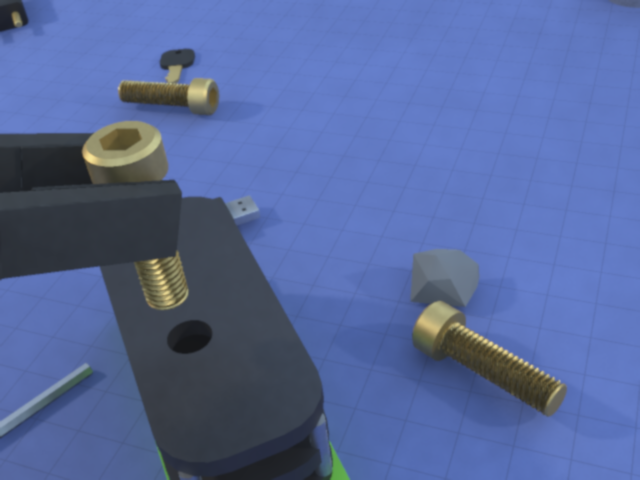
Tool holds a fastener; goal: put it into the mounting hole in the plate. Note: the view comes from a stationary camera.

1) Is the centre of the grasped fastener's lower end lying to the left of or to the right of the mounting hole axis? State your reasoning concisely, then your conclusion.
Bottom at [167, 296], mounting hole at [189, 336]
Gap along the axis ≈ 17.4 mm
Pushed straight in, it lands at [180, 339]
Its miss has a component of 9.2 px to the left
Scale that way ≈ 3.51 px/mm
Offset = 9.2 / 3.51 = 2.6 mm
=> Left
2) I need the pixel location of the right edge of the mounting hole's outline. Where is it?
[211, 329]
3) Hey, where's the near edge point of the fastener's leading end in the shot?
[171, 309]
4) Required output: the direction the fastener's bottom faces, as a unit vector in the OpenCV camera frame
[0.09, 0.76, 0.64]
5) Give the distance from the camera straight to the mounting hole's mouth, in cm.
24.0 cm
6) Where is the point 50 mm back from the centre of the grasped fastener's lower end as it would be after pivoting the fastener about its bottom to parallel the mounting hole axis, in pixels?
[122, 144]
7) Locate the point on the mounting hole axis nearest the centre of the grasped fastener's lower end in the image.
[177, 293]
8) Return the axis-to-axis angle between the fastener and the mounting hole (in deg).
0°
